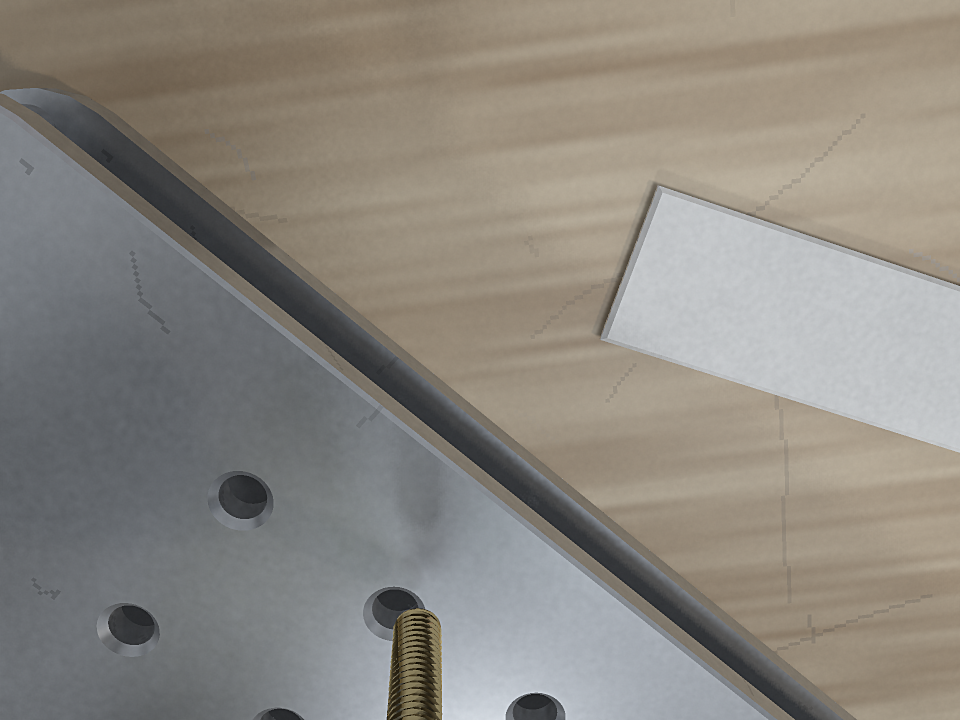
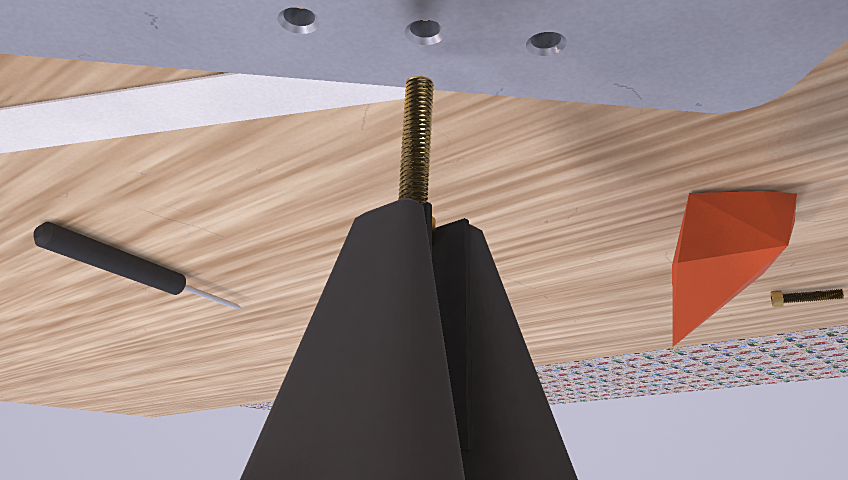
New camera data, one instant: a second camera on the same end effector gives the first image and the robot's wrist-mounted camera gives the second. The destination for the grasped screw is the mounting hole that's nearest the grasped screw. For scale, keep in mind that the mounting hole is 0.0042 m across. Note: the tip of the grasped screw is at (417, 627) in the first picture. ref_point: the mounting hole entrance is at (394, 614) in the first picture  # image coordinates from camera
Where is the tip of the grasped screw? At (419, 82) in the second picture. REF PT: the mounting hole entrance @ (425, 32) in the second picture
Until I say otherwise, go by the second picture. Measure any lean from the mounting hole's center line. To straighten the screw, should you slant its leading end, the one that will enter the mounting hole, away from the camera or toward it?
away

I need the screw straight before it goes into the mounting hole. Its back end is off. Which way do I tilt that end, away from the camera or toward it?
Toward the camera.

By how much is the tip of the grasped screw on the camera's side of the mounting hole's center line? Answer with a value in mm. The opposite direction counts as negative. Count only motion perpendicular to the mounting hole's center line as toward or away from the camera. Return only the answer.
-3.5

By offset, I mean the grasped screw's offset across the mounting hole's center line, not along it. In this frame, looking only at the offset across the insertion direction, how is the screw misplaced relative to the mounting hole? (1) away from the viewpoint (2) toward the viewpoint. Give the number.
1

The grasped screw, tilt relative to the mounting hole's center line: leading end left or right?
Right

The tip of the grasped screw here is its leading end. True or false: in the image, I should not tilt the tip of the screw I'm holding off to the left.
False

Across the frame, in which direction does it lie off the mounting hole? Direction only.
left
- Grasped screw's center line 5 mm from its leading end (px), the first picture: (416, 667)
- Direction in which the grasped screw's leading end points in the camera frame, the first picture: [-0.05, -0.29, 0.96]
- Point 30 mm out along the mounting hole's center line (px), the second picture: (423, 238)
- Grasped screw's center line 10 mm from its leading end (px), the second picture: (416, 147)
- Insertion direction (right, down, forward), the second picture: [0.01, -0.94, 0.35]
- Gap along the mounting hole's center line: 5.6 mm
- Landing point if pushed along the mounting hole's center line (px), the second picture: (420, 48)
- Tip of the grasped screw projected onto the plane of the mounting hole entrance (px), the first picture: (422, 589)

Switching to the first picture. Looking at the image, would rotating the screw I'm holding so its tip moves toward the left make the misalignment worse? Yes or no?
Yes

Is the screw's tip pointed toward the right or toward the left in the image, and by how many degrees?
Toward the left, 3°
